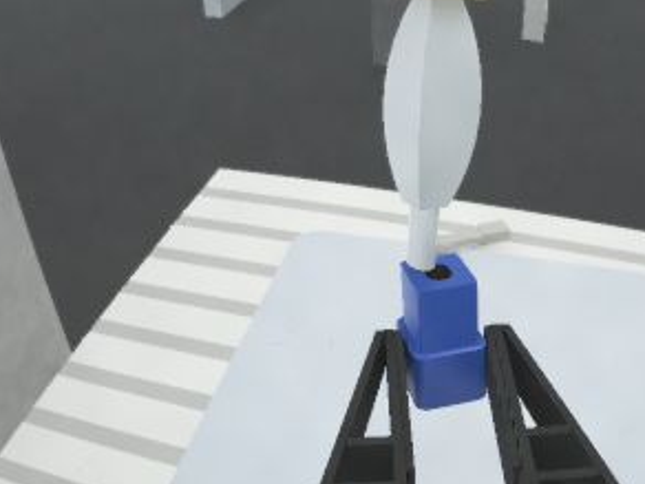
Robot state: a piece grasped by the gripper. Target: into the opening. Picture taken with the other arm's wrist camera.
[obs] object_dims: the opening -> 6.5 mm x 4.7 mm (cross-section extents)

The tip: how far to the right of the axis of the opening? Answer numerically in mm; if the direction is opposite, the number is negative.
-3.0
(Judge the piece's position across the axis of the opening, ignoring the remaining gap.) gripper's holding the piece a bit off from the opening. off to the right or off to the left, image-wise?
to the left
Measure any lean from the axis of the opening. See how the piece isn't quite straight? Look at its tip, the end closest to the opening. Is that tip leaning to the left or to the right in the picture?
Left
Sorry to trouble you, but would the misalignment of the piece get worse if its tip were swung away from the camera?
No
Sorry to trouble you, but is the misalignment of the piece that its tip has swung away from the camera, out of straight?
No
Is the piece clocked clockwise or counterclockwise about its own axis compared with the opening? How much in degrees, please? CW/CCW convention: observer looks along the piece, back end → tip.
Can't tell exactly from this view: probably between 2° clockwise and 29° counterclockwise. A closer look or another angle would help.
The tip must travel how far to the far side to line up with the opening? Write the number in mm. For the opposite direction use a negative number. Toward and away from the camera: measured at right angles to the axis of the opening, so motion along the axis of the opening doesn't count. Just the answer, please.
0.7
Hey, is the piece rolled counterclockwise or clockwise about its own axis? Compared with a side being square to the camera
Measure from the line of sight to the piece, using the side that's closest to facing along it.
counterclockwise
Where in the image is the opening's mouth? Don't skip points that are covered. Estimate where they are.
(437, 271)
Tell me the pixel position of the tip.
(420, 265)
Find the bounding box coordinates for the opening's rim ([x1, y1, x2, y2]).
[423, 263, 452, 280]
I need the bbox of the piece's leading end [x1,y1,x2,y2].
[406, 259, 434, 270]
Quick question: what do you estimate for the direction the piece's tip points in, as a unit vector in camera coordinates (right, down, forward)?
[-0.05, 0.92, 0.40]
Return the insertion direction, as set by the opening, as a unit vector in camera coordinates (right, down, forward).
[0.07, 0.86, 0.50]
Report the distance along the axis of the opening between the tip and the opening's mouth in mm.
1.8 mm
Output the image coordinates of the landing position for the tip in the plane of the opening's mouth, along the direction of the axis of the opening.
(421, 274)
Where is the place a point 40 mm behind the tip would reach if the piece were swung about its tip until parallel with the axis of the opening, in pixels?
(407, 36)
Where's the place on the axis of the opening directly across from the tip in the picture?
(437, 262)
